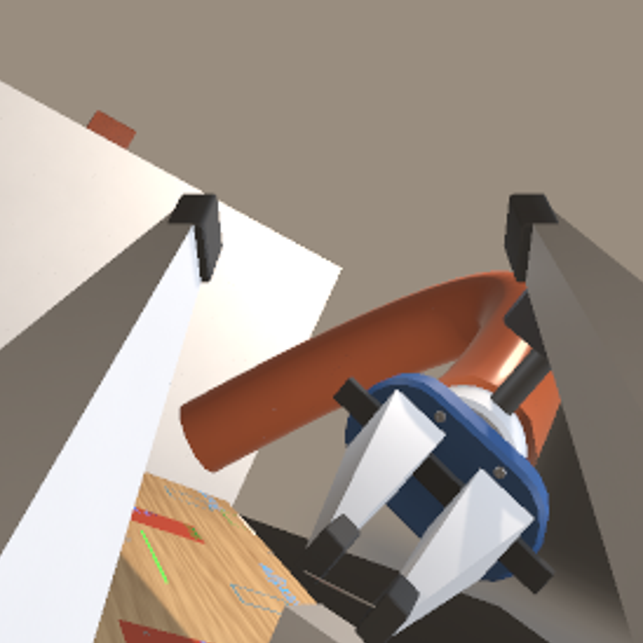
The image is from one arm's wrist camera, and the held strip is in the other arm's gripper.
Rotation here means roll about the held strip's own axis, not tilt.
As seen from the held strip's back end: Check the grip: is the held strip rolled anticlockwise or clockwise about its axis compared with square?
clockwise
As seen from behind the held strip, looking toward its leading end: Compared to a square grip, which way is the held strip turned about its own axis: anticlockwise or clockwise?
clockwise
